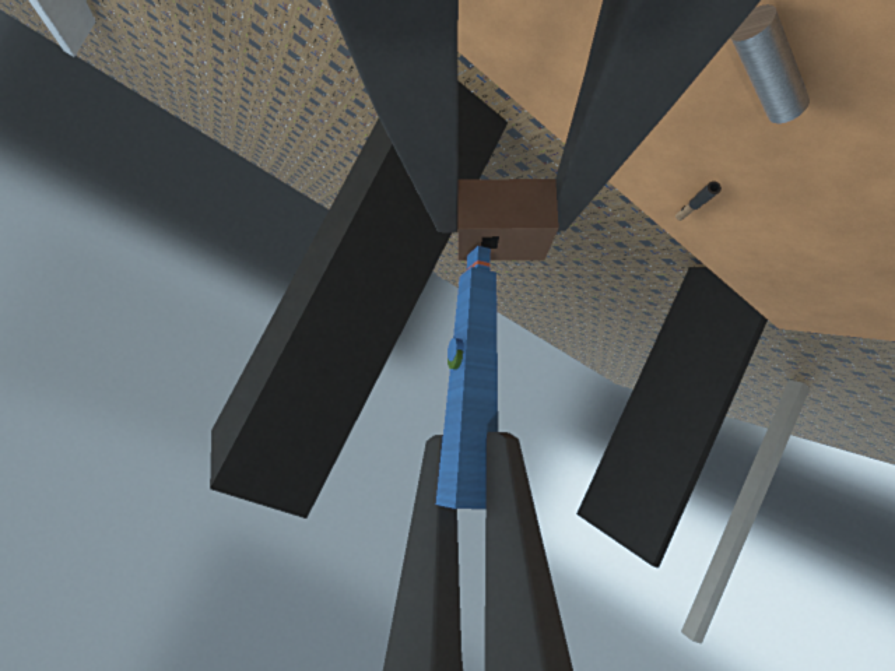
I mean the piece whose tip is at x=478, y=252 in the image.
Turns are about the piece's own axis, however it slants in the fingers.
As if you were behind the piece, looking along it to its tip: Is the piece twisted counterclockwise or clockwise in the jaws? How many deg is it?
24 deg counterclockwise
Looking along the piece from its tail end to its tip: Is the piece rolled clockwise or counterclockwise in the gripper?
counterclockwise
